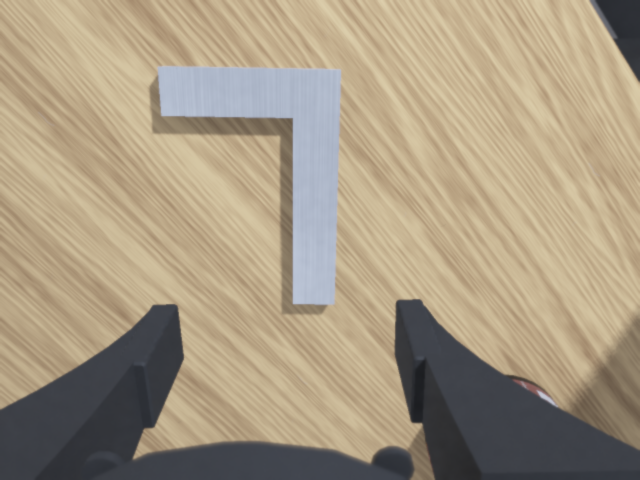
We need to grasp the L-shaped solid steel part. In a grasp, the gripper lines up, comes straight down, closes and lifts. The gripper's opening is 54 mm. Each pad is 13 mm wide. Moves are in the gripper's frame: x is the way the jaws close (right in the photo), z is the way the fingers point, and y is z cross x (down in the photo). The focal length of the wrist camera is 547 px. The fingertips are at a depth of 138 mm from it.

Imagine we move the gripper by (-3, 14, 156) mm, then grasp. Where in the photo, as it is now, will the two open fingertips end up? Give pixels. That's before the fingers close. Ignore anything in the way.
(248, 210) and (350, 208)

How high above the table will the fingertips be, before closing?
5 mm

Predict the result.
It's held firmly, and lifts cleanly.
